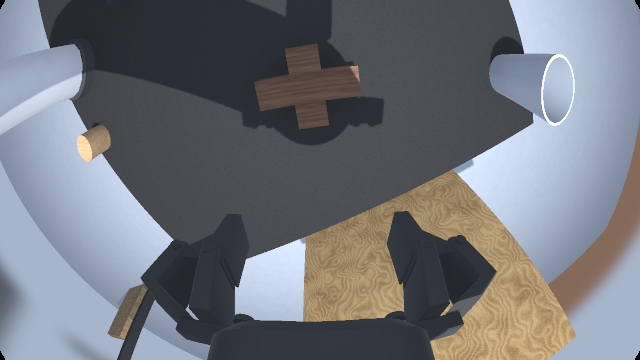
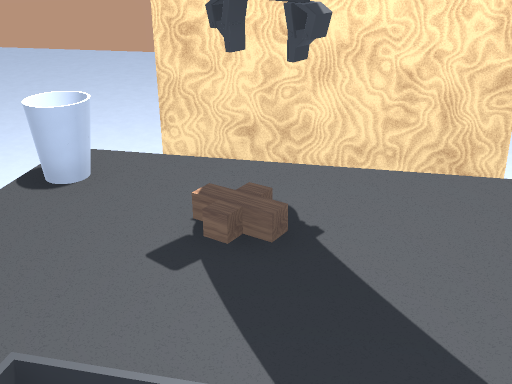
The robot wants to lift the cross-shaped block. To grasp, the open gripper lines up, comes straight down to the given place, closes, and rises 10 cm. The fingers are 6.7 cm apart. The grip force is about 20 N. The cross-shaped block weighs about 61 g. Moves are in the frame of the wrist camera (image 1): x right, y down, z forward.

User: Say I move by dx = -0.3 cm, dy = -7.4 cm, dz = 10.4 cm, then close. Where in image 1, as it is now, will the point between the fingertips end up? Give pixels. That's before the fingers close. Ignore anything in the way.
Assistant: [315, 124]

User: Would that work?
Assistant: Yes.

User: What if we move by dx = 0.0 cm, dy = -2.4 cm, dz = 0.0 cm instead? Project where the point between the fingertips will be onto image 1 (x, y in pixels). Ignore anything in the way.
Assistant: [317, 177]

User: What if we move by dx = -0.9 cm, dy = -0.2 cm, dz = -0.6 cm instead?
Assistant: [297, 230]

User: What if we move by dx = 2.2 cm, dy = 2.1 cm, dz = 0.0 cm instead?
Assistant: [363, 272]

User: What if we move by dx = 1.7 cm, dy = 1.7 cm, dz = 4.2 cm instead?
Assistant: [344, 242]
